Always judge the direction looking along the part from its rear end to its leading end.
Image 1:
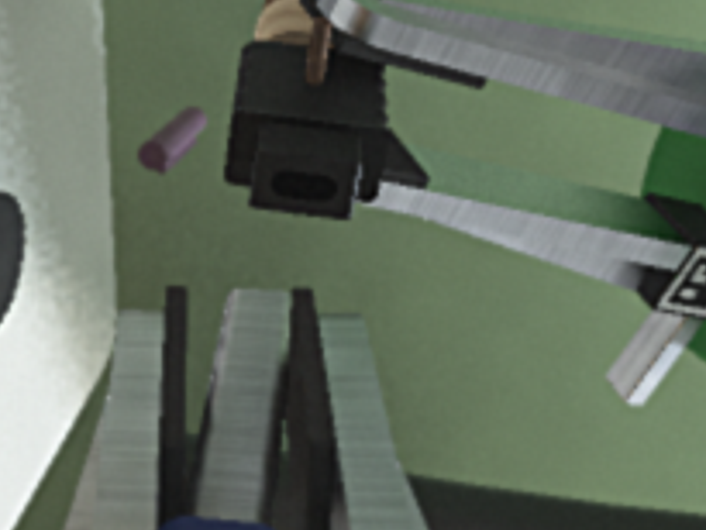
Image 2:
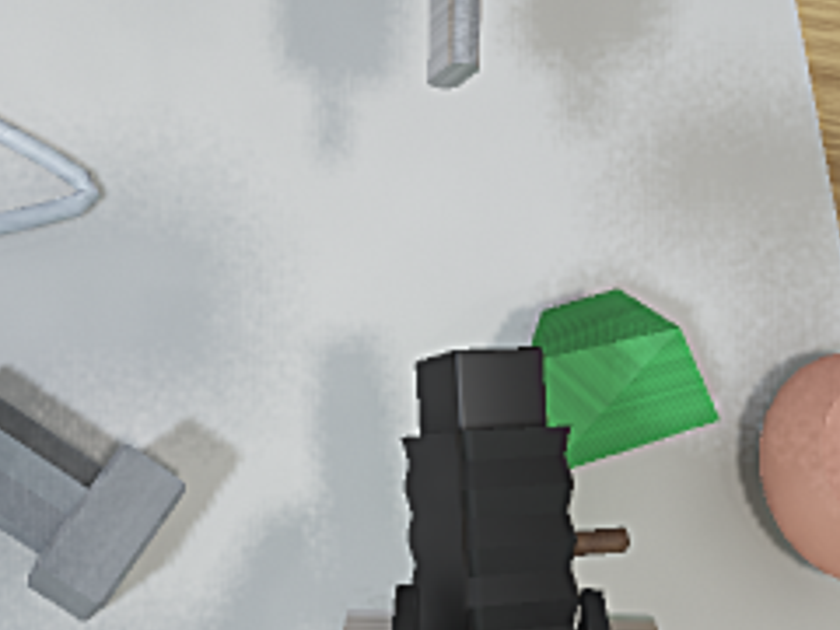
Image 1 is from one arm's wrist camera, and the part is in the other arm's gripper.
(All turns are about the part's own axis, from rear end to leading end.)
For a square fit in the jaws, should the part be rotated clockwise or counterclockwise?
Counterclockwise
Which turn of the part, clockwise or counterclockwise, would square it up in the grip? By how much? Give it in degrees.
Counterclockwise, 17°
